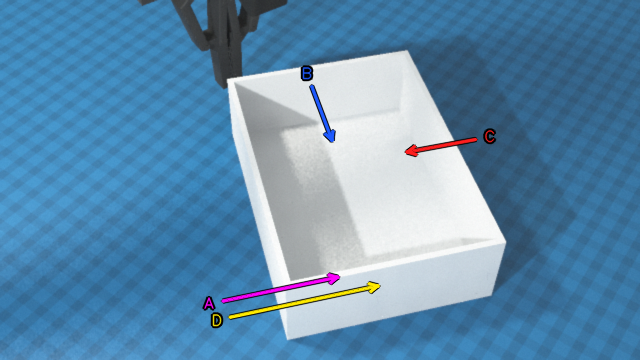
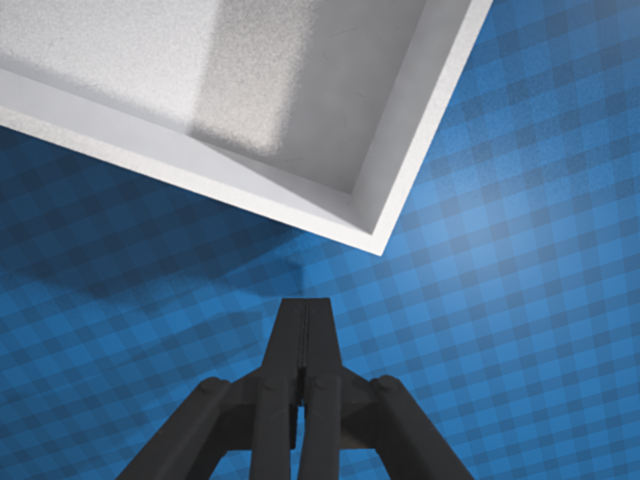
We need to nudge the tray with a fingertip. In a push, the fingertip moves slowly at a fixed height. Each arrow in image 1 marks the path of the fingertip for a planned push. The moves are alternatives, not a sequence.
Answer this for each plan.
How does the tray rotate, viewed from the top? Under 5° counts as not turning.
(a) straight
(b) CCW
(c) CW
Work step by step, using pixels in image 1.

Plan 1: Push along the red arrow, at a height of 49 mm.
Center of mass: (352, 190)
Path: (475, 139) to (407, 152)
Looking along the push, its line passes 2 mm right of the center of mass.
That leaves almost no lever to turn it.
Answer: a

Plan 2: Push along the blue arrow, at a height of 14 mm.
Center of mass: (352, 190)
Path: (311, 86) to (331, 140)
Looking along the push, its line passes 1 mm left of the center of mass.
That leaves almost no lever to turn it.
Answer: a
